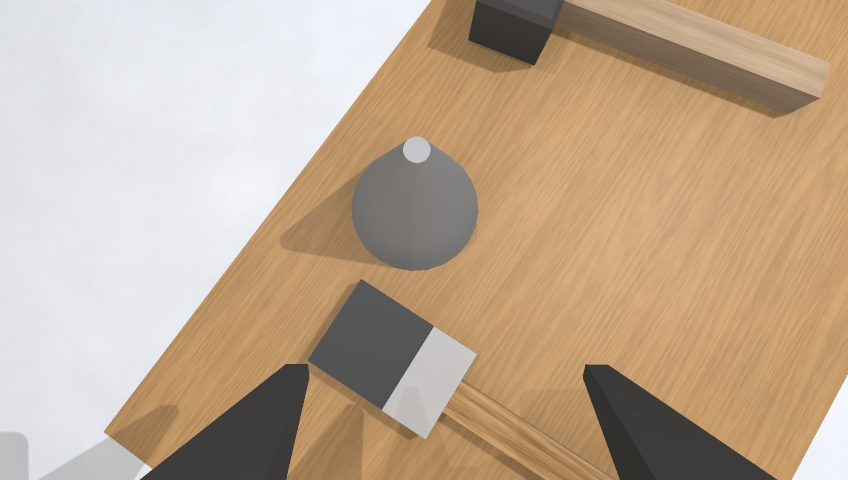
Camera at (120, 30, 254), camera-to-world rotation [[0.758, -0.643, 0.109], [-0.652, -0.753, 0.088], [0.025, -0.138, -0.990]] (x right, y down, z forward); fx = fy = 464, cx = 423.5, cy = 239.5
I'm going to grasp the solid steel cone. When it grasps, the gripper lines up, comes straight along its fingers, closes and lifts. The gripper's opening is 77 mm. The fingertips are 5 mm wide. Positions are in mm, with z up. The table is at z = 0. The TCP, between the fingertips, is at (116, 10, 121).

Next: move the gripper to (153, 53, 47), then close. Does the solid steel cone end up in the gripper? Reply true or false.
false
